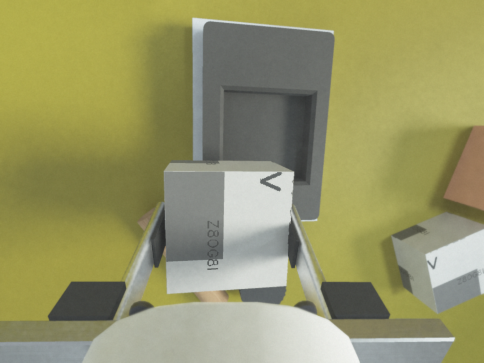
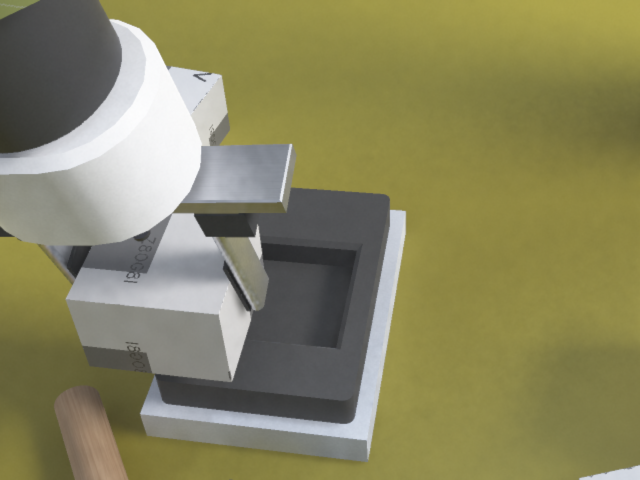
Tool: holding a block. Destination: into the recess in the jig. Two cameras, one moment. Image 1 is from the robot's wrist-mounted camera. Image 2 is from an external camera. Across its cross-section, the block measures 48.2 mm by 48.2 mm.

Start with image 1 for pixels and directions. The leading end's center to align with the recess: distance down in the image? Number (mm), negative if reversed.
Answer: -33.8
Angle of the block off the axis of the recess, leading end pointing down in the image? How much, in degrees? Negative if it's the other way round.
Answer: 0
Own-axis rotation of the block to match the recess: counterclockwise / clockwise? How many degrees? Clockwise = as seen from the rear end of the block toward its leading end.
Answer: 0 degrees
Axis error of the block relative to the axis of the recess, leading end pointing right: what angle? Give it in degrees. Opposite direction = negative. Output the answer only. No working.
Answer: 0
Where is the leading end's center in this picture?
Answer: (222, 208)
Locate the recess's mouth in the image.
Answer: (268, 138)
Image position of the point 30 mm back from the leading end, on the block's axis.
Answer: (229, 230)
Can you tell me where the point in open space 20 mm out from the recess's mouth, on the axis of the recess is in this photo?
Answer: (278, 140)
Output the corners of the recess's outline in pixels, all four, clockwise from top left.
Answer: (224, 89), (313, 94), (307, 182), (222, 182)
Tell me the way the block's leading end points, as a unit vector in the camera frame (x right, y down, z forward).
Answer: [-0.16, -0.19, 0.97]
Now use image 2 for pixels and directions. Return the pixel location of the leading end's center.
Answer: (180, 318)
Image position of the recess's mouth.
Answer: (281, 287)
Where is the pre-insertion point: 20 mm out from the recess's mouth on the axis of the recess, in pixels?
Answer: (276, 249)
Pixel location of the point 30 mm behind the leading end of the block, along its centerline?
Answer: (165, 256)
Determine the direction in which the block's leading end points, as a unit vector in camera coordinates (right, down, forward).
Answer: [0.05, 0.72, 0.69]
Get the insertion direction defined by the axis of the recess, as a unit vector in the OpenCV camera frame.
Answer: [0.06, 0.72, 0.69]
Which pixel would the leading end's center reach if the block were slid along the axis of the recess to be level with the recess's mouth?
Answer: (189, 352)
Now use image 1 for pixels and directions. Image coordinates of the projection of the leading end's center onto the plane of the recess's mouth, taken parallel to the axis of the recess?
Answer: (219, 199)
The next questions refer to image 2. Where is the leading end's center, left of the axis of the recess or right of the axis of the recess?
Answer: left
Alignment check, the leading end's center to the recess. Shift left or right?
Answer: right
